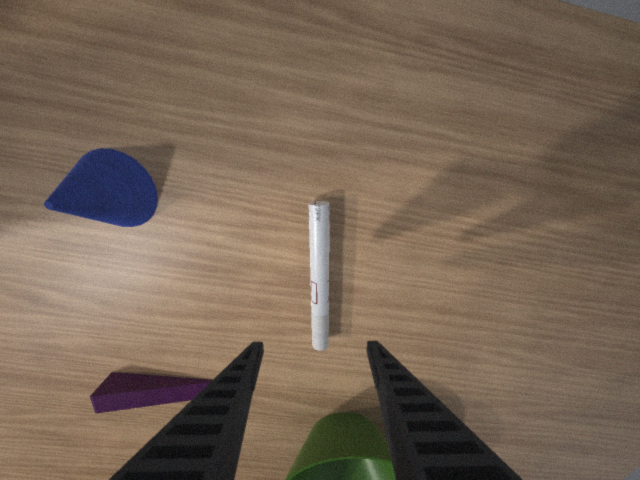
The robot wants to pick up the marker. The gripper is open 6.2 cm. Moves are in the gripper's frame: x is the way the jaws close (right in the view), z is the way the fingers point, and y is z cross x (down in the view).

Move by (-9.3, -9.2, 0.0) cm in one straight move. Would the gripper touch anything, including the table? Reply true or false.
false

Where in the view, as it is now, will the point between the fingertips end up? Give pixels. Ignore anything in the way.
(108, 192)

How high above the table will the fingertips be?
7.7 cm
